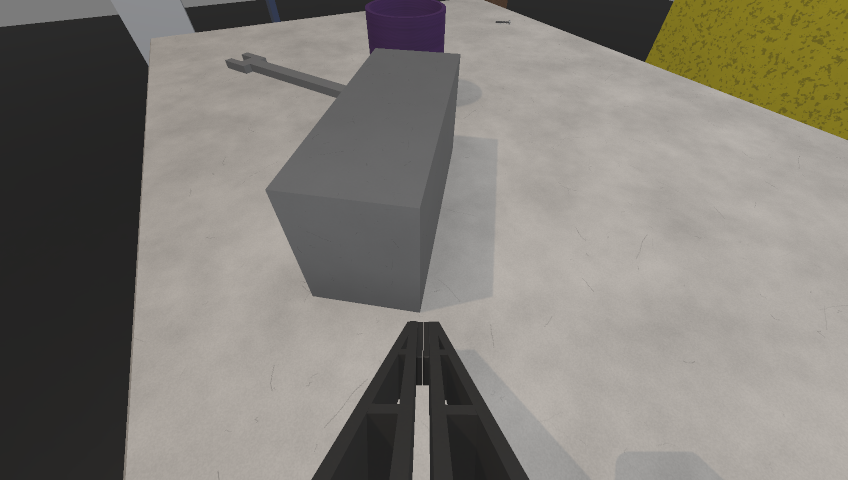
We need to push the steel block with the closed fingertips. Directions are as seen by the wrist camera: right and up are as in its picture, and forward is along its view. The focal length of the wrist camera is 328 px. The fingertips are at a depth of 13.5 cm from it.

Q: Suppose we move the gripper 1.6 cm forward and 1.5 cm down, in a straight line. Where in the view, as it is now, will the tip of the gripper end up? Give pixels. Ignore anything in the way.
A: (422, 355)

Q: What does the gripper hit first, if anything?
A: Nothing

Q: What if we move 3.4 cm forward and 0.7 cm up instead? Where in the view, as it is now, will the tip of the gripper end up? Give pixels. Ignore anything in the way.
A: (423, 301)
